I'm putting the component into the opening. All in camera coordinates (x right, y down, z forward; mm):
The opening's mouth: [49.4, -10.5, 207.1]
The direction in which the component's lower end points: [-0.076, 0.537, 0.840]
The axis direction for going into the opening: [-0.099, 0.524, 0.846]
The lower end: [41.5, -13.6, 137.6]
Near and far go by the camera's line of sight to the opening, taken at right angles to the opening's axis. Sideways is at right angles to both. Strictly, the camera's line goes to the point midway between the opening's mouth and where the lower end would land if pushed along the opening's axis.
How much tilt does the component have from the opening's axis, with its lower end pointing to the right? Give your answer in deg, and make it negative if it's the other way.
2
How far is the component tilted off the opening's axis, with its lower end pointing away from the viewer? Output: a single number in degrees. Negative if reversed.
0
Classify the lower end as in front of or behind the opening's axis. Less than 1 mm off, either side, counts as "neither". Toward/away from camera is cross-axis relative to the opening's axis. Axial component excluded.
in front
